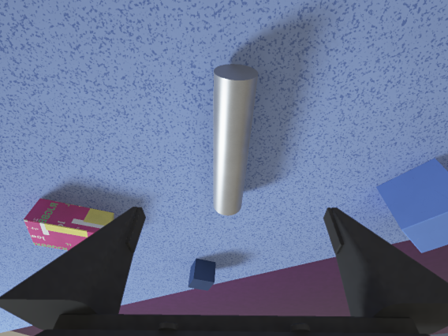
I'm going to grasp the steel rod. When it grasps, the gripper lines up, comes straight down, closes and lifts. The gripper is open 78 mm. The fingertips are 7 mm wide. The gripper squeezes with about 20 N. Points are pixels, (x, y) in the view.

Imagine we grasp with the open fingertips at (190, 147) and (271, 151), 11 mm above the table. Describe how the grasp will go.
It's held firmly, and lifts cleanly.
